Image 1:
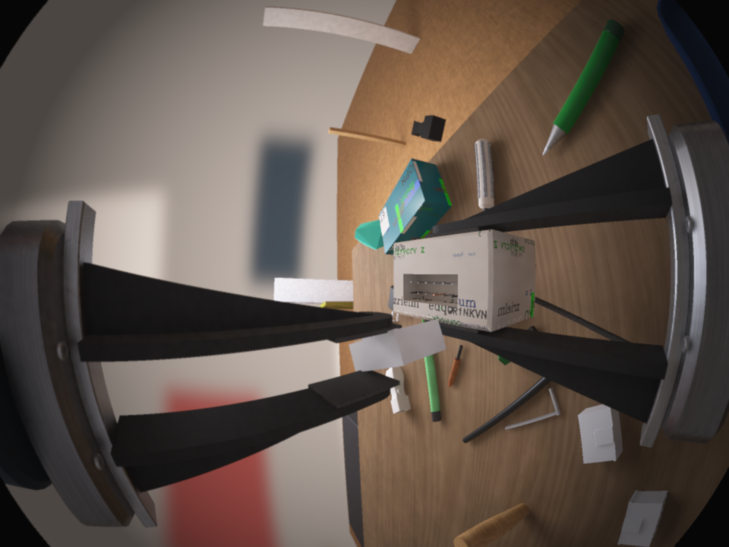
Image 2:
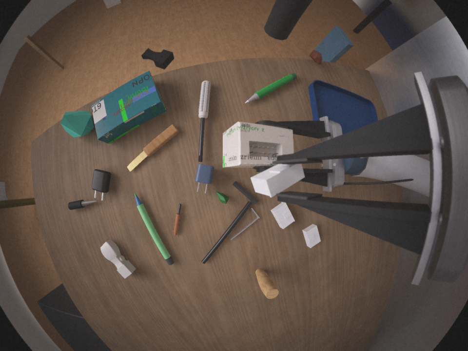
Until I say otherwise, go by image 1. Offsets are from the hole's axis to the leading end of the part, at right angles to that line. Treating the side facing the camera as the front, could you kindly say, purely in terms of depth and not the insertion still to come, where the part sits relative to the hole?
Behind it
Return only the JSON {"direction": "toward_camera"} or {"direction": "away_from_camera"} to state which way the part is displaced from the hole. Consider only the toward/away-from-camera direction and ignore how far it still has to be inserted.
{"direction": "away_from_camera"}
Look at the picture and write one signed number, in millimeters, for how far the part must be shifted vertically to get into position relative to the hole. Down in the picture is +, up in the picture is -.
-26.0 mm
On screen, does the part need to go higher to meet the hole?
Yes
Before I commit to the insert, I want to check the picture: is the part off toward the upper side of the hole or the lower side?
It's off toward the lower side in the picture.
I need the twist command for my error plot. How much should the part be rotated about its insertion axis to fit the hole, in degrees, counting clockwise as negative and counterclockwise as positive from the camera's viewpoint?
-22°
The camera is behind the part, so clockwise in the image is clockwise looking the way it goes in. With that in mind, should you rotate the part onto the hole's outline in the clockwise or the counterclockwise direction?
Rotate it in the clockwise direction.
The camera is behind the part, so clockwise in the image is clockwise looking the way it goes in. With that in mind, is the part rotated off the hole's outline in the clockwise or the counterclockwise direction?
It's rotated off in the counterclockwise direction.
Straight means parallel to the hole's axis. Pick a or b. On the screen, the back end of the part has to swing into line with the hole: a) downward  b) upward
b
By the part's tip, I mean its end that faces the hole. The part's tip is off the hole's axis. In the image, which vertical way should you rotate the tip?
Down
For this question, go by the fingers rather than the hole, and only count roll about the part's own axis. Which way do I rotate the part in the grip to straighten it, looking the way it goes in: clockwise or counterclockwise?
clockwise
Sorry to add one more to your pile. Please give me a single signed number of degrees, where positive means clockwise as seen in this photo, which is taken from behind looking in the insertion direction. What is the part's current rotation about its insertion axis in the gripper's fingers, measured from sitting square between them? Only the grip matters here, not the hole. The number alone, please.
-22
